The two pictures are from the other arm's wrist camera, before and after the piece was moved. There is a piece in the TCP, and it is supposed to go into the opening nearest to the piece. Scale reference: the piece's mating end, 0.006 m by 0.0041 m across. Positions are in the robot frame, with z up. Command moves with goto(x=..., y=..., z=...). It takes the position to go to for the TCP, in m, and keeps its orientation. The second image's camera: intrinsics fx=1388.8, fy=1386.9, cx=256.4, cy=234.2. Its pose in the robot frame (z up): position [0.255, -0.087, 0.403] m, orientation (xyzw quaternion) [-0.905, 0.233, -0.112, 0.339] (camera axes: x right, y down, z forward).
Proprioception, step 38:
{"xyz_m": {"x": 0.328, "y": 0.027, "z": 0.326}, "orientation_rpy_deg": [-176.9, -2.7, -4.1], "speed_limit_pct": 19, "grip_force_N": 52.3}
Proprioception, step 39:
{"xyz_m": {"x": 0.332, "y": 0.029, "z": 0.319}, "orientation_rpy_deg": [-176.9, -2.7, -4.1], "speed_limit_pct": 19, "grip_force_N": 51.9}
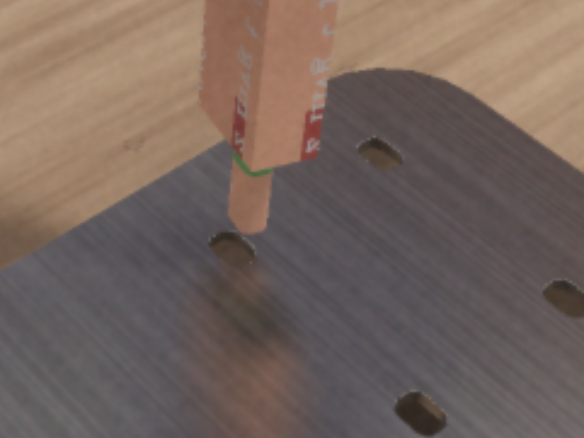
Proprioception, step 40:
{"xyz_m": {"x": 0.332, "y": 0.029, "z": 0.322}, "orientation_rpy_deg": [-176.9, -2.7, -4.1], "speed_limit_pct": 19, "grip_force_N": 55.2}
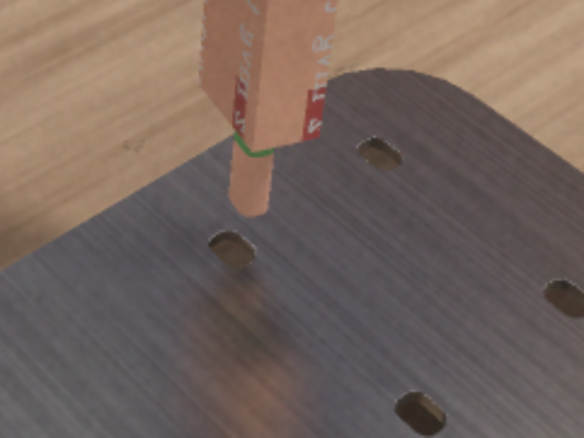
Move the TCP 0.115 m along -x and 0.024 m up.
goto(x=0.217, y=0.029, z=0.346)

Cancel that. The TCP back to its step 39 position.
goto(x=0.332, y=0.029, z=0.319)
